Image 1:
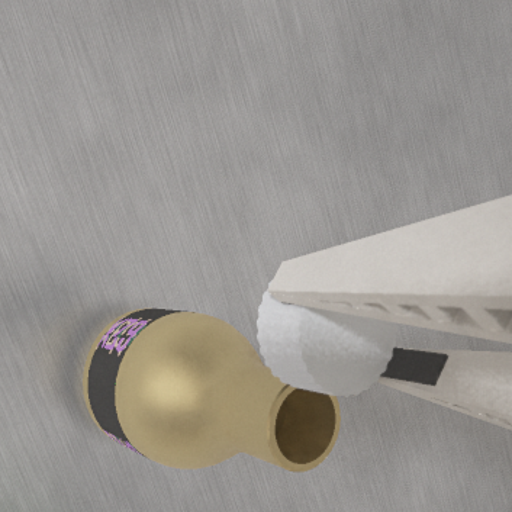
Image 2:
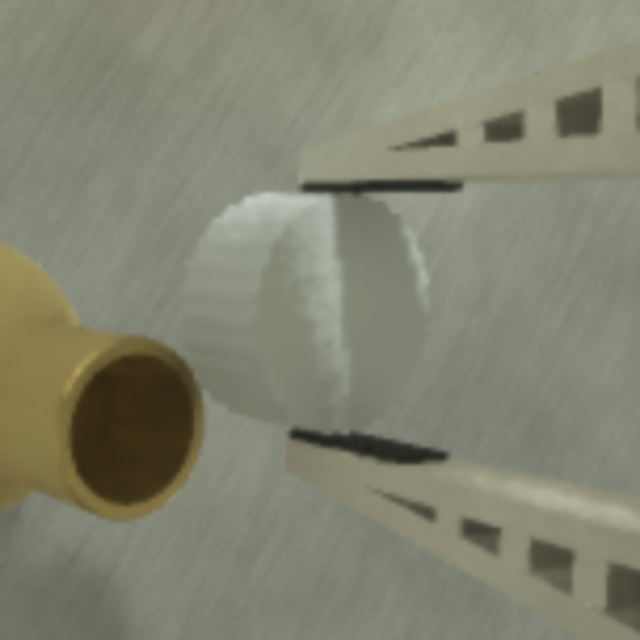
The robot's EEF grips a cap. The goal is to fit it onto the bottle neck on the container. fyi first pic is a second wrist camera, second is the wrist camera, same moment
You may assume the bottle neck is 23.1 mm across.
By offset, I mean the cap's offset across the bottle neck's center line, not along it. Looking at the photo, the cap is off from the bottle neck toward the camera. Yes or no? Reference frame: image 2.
No
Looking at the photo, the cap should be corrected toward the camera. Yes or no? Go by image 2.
Yes
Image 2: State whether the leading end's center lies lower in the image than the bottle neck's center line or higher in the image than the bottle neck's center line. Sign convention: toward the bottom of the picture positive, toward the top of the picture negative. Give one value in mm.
-18.5
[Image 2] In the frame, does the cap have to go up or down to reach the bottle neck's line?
It has to go down in the frame.
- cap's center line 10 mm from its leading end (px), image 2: (327, 312)
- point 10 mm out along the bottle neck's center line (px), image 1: (337, 433)
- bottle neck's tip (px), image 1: (306, 424)
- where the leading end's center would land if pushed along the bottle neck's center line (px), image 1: (298, 323)
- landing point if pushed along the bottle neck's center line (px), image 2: (254, 304)
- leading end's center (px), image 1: (306, 324)
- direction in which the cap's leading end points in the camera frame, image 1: [-0.48, -0.05, 0.88]
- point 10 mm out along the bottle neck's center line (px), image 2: (186, 444)
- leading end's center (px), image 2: (268, 306)
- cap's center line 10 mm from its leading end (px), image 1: (340, 327)
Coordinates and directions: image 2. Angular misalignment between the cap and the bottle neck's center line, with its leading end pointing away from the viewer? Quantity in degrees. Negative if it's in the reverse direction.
-1
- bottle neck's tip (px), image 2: (134, 429)
